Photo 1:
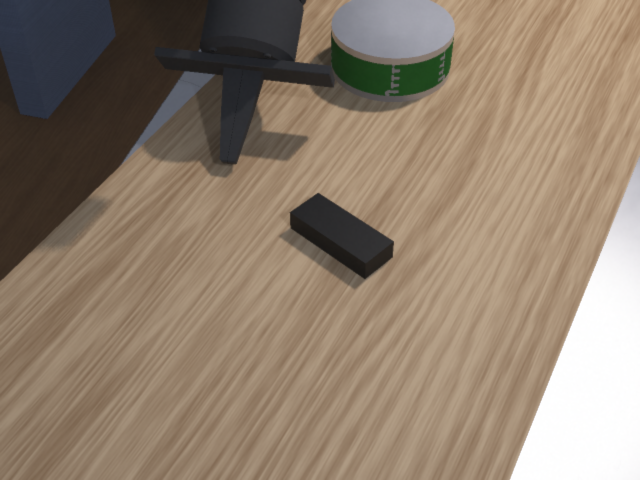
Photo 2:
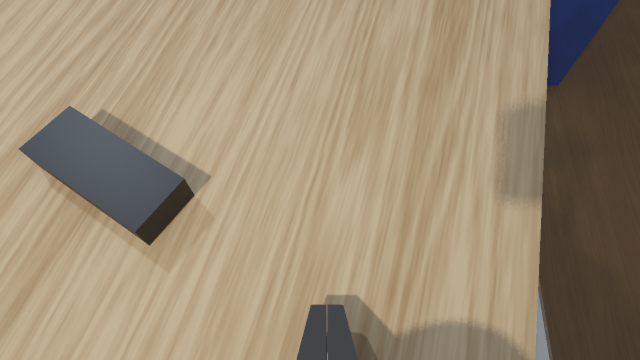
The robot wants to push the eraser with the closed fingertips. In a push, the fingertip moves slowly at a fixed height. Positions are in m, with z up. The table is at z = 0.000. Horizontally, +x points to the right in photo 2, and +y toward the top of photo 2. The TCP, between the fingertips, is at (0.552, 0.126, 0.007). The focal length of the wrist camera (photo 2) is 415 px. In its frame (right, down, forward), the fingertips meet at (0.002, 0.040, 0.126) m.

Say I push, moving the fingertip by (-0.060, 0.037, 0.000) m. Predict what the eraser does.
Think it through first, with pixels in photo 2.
The push goes from (327, 310) to (153, 202).
In photo 2, it goes mostly left.
The center of mass is at (107, 172).
The push's line passes through the center of mass.
Pushing left, through the center of mass, slides it with almost no turn.
Answer: It slides along with almost no turn.
